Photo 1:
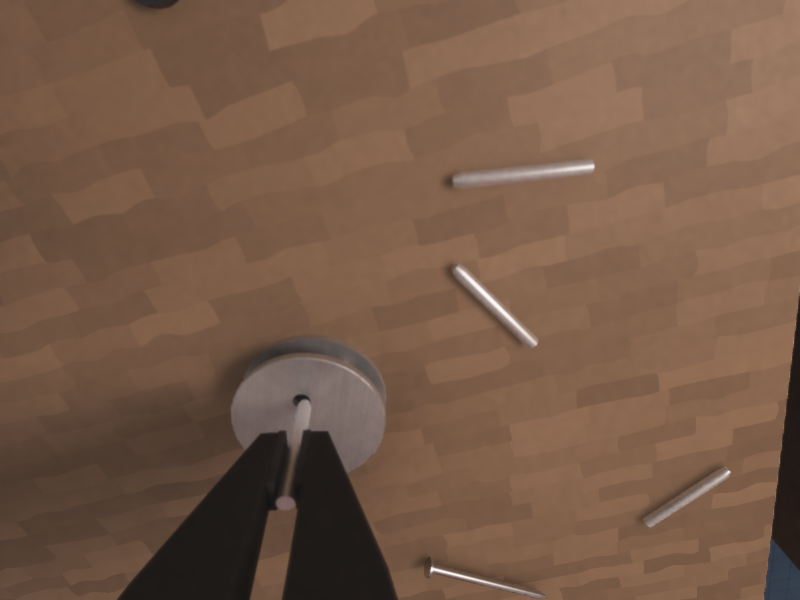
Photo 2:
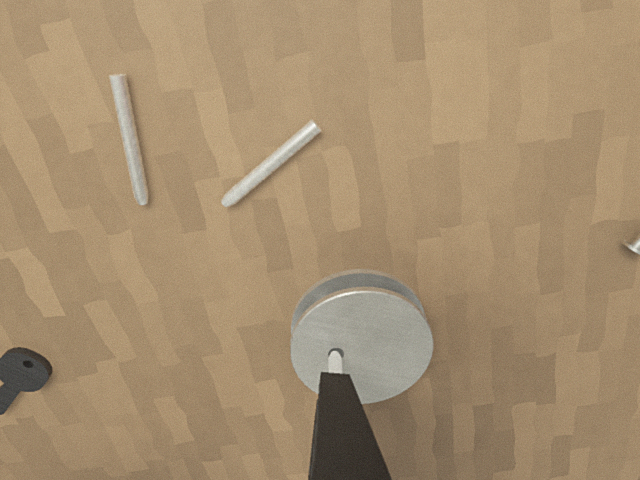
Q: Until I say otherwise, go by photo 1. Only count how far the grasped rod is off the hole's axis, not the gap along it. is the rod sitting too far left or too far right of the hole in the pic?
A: too far right

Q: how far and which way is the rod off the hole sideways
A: 1.2 mm right

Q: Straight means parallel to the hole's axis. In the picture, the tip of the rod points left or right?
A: left

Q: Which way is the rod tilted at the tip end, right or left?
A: Left

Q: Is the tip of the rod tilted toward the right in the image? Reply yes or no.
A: no

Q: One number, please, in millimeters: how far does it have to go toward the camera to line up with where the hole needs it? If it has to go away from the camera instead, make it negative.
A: -1.2 mm

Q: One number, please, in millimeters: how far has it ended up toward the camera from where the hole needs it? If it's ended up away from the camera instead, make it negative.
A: +1.2 mm

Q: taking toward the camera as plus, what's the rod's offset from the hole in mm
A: +1.2 mm

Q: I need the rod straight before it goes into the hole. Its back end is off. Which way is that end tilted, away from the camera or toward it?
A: Toward the camera.

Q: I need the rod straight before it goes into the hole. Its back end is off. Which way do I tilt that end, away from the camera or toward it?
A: Away from the camera.

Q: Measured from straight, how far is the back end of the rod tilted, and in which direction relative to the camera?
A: 2°, toward the camera
